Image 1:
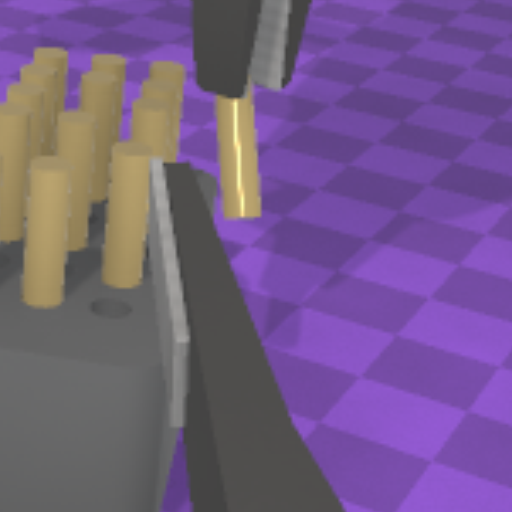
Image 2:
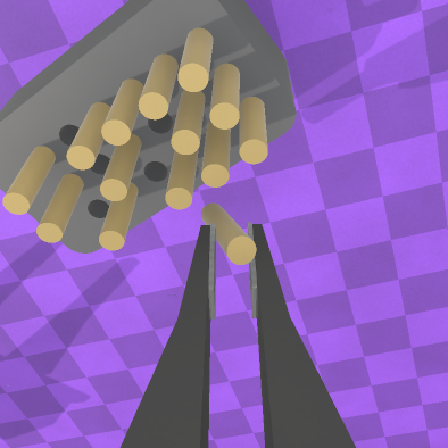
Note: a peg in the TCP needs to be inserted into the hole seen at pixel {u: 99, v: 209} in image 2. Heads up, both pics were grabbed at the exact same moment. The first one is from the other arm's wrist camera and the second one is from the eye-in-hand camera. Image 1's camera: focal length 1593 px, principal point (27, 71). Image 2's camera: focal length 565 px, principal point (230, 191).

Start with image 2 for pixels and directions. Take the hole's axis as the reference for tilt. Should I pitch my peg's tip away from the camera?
No.

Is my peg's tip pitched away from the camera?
Yes.

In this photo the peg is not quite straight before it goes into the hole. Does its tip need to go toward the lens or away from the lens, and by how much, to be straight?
Toward the lens, 26°

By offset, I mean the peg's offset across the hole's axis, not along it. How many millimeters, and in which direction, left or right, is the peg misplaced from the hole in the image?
31 mm, right

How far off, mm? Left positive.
-31 mm

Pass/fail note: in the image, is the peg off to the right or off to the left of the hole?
Off to the right

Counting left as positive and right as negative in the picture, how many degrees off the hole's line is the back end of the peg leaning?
-6°

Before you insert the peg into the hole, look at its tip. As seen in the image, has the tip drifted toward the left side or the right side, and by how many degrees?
The left side, 6 degrees

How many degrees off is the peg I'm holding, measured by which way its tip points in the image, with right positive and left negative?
-6°

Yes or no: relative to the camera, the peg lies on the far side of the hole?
No

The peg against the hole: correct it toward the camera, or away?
away
